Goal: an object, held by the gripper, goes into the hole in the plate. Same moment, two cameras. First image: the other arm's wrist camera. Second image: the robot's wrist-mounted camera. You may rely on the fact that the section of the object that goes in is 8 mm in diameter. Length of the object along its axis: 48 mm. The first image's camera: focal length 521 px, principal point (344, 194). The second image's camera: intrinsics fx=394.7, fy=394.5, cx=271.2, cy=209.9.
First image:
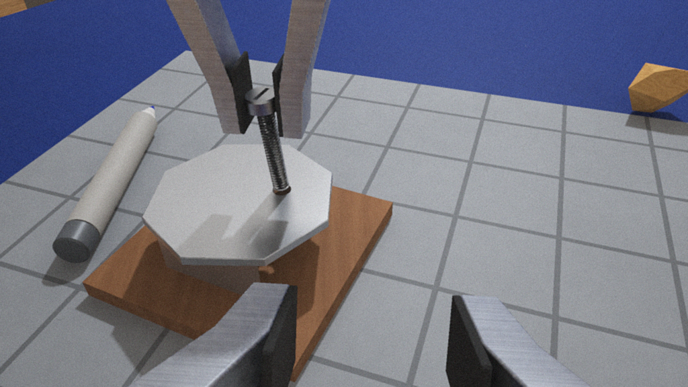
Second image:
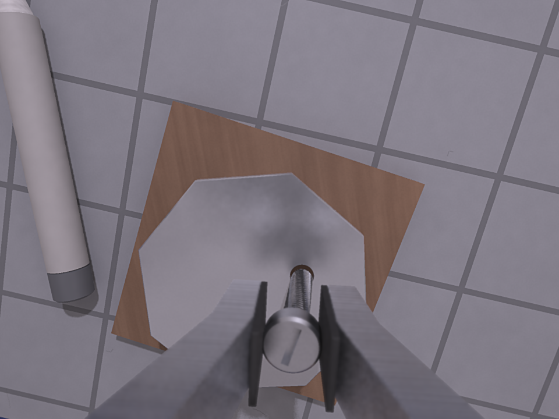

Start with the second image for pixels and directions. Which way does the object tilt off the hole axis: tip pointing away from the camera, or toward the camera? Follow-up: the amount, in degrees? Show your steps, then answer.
Tip at (301, 278)
30 mm back along its center line: (296, 314)
If it were straight, that would be at (304, 315)
The difference has a component of 1.3 px toward the camera
At about 3.22 px/mm, that's 1.3 / 3.22 = 0.4 mm
Its tail end leans asin(0.4 / 30) = 1° that way, so its tip points away from the camera
Answer: 1° away
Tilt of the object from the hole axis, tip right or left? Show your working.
Tip at (301, 278)
30 mm back along its center line: (296, 314)
If it were straight, that would be at (304, 315)
The difference has a component of 8.4 px left
At about 3.45 px/mm, that's 8.4 / 3.45 = 2.4 mm
Its tail end leans asin(2.4 / 30) = 5° that way, so its tip points right
Answer: Right
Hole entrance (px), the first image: (281, 189)
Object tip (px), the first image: (281, 186)
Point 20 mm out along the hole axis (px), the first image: (277, 154)
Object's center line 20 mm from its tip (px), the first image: (273, 150)
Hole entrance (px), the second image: (301, 276)
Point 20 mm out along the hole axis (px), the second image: (303, 297)
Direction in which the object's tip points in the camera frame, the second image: [0.13, -0.18, 0.98]
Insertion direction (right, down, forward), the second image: [0.05, -0.19, 0.98]
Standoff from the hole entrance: 2.2 mm
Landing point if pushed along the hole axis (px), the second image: (301, 276)
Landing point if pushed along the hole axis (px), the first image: (281, 189)
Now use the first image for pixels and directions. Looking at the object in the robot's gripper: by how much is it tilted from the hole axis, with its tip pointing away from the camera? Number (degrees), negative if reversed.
-2
